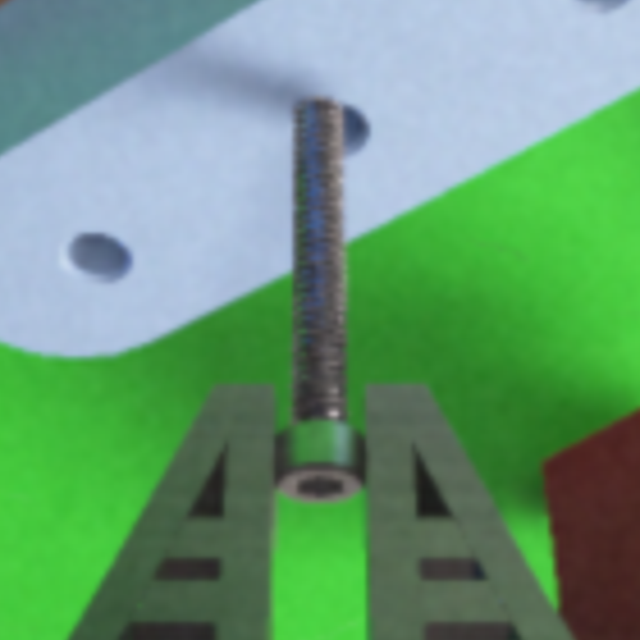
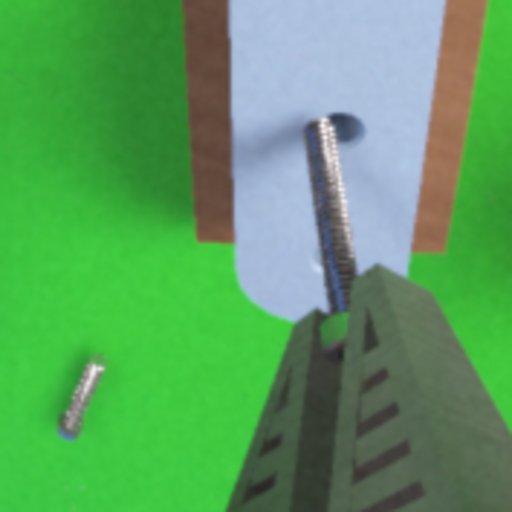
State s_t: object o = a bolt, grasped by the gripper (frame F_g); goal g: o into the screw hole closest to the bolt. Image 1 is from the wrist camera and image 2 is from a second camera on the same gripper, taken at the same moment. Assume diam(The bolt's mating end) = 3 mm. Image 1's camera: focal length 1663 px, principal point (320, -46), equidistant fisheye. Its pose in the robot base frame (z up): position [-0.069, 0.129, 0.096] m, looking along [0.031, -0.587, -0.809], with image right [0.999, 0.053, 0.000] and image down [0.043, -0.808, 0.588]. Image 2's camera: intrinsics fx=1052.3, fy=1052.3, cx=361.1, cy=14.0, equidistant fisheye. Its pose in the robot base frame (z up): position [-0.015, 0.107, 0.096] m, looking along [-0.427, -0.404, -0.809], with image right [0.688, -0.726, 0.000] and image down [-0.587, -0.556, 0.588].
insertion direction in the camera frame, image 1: [0.00, -0.59, 0.81]
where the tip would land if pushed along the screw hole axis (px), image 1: (318, 104)
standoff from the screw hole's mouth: 0.4 mm
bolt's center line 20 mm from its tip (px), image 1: (319, 413)
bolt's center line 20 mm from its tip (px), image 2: (346, 309)
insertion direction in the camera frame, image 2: [0.00, -0.59, 0.81]
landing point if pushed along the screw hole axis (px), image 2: (318, 124)

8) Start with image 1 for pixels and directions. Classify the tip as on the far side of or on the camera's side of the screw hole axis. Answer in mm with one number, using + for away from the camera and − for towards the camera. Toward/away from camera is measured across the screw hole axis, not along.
-2.1

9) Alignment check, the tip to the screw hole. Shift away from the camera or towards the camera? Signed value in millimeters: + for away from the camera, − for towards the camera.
2.1
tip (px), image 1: (318, 109)
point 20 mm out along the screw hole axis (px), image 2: (336, 297)
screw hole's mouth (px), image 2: (339, 131)

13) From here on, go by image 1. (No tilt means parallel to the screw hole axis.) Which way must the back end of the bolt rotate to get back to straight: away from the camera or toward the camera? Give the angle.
Toward the camera, 10°
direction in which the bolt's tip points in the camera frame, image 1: [0.00, -0.72, 0.69]
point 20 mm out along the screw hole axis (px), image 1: (331, 393)
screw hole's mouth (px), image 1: (329, 130)
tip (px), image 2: (318, 127)

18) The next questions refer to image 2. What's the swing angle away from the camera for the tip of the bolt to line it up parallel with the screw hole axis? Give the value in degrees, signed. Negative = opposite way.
6

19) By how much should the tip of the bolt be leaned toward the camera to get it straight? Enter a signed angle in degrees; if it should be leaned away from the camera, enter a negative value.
-6°

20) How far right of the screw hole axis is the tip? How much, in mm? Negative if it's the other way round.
-2.0
